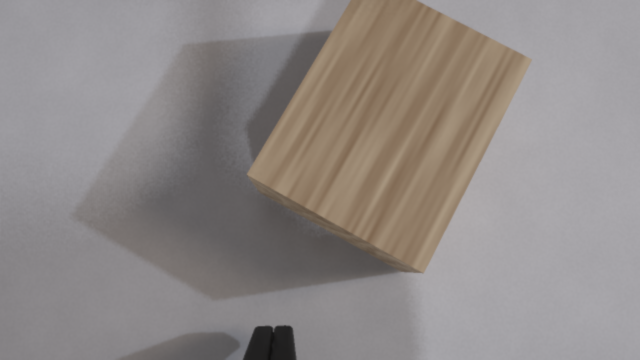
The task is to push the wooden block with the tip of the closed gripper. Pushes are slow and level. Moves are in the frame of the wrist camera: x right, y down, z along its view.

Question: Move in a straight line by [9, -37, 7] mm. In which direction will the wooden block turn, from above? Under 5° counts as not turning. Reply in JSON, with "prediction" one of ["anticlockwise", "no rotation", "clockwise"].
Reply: {"prediction": "clockwise"}

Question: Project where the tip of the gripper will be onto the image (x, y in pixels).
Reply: [309, 183]

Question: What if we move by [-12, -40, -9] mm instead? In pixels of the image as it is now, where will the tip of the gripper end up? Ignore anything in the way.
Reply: [220, 170]

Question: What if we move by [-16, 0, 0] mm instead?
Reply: [210, 332]
